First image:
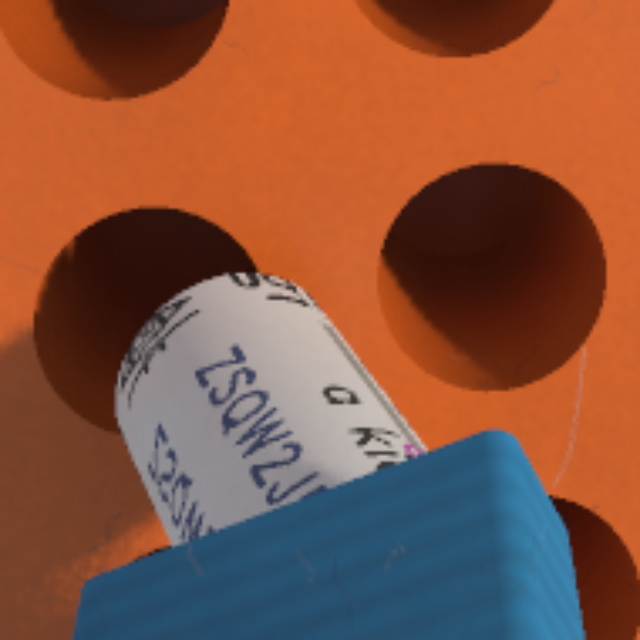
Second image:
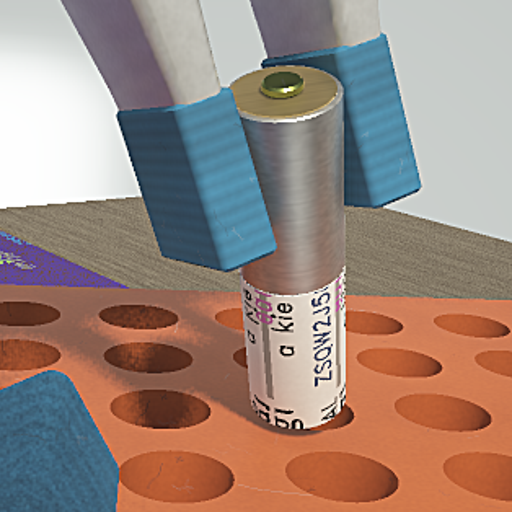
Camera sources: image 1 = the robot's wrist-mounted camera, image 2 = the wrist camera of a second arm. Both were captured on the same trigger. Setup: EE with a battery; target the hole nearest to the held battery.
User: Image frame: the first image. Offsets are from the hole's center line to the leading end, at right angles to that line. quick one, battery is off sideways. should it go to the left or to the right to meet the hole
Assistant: to the left

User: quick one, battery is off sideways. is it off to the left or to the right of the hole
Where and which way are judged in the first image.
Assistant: to the right

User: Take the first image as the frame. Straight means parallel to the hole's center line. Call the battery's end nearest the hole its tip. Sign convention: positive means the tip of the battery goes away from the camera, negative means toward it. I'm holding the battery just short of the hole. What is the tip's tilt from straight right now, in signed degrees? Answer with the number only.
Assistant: -5

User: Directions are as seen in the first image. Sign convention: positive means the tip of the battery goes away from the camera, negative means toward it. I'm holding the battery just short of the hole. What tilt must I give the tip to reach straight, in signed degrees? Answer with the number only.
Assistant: 5

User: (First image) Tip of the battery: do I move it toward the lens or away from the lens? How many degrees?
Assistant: Away from the lens, 5°

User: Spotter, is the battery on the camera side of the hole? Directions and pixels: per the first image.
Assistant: No

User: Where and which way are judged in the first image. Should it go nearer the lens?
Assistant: Yes

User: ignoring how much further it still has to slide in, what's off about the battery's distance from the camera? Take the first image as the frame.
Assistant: it's too far

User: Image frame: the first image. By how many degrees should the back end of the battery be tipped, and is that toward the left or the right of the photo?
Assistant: 22°, toward the left.

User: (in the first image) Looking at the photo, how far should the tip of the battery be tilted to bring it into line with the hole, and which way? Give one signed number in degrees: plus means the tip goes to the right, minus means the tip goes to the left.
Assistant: 22°
